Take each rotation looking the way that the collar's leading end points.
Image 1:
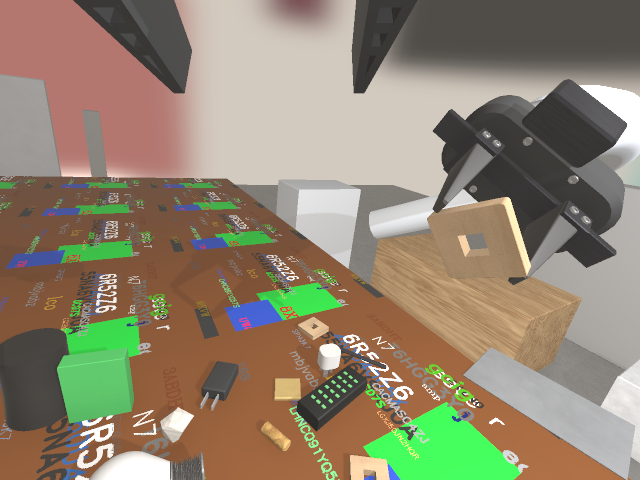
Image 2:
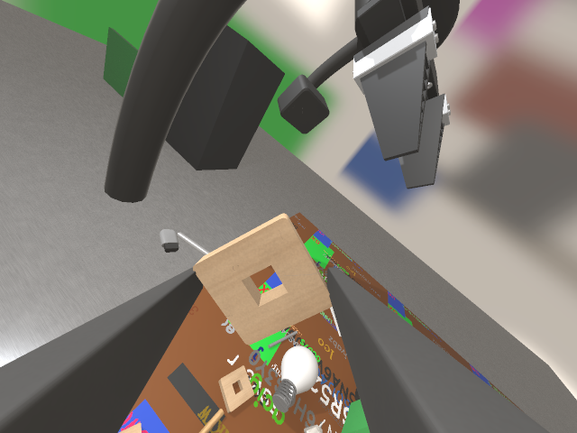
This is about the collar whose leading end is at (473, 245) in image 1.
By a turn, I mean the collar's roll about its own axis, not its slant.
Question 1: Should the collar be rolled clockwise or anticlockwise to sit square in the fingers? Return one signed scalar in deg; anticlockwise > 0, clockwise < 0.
-29

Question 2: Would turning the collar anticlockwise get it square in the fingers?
no
